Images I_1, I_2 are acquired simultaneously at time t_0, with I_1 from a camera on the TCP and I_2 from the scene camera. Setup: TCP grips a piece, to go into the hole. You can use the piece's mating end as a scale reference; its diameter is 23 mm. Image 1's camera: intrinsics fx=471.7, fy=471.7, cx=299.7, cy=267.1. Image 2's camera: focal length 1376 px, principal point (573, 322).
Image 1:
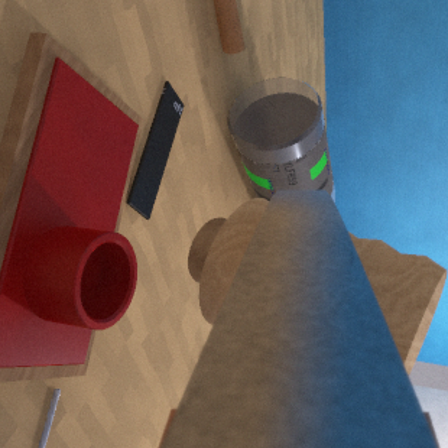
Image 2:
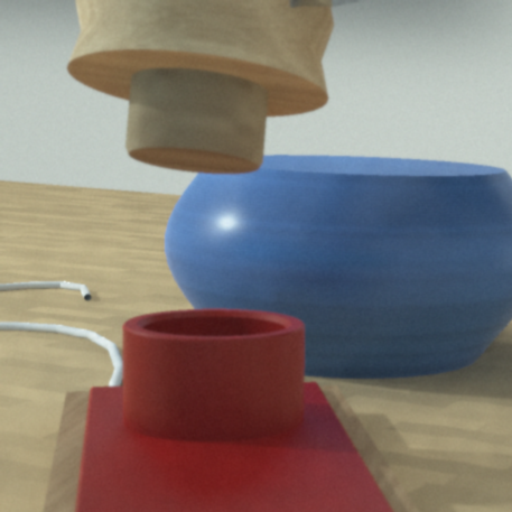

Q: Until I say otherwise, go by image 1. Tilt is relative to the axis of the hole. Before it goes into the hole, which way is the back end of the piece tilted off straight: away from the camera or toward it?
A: The back end is tilted 7° toward the camera.

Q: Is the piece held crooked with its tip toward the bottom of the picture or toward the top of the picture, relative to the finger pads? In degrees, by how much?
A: 8 degrees up

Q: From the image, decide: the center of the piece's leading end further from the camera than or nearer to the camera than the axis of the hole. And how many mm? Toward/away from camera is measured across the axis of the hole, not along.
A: 5.9 mm further

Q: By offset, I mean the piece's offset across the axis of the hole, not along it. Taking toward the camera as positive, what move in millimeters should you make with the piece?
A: 5.9 mm

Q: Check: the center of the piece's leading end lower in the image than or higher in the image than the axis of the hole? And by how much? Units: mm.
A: 15.4 mm higher

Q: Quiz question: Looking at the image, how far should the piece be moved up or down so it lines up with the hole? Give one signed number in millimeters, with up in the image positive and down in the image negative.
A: -15.4 mm

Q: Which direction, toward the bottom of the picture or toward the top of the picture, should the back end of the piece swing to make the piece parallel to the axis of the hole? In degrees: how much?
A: 13 degrees up

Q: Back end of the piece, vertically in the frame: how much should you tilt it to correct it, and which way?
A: 13°, up
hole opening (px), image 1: (109, 281)
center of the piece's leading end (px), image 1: (209, 249)
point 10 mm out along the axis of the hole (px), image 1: (135, 285)
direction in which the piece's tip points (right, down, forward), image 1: [-0.87, -0.35, 0.34]
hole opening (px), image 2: (215, 322)
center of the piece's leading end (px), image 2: (194, 161)
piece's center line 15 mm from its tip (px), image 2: (201, 76)
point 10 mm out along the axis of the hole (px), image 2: (215, 270)
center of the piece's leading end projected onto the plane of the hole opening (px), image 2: (194, 338)
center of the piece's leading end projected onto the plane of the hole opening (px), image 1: (127, 238)
